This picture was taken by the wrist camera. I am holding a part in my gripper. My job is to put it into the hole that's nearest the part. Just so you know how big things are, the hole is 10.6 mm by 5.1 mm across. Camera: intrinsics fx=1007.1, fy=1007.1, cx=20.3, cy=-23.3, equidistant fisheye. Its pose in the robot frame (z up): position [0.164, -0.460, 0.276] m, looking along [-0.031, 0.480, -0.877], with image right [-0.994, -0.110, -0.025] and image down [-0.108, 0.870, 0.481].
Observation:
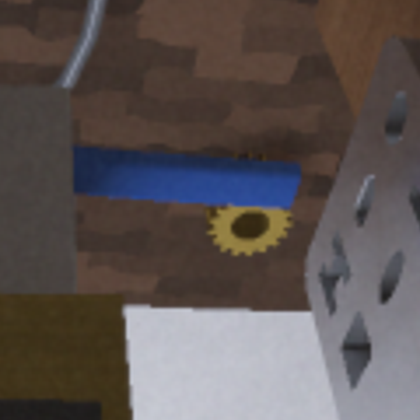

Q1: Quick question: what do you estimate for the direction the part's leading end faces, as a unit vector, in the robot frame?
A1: [-1.00, 0.00, -0.01]
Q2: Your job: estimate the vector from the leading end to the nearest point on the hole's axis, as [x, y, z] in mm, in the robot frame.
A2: [0.0, 1.1, 2.1]
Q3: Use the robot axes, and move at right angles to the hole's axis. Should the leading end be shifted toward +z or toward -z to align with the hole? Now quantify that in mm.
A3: +z, 2.1 mm
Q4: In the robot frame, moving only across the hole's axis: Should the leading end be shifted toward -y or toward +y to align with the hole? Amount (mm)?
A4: +y, 1.1 mm
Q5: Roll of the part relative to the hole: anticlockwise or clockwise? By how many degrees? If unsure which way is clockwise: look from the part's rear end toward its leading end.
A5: Unclear from this view: probably between 18 deg clockwise and 14 deg anticlockwise. A closer look or another angle would help.
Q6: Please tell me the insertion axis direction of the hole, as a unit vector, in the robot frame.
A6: [-1.00, 0.00, 0.00]
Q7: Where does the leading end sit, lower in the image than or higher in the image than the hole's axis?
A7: Higher
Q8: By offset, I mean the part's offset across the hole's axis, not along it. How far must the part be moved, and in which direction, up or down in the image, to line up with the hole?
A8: 2.2 mm down
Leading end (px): (293,186)
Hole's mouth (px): (364,201)
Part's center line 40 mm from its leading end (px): (85,170)
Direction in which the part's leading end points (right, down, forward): [0.99, 0.10, 0.04]
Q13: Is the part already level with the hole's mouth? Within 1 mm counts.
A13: No
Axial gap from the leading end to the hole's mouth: 14.6 mm
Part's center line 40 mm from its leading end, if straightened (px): (85,169)
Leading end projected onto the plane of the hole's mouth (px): (363,190)
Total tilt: 0 deg
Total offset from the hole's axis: 2.3 mm
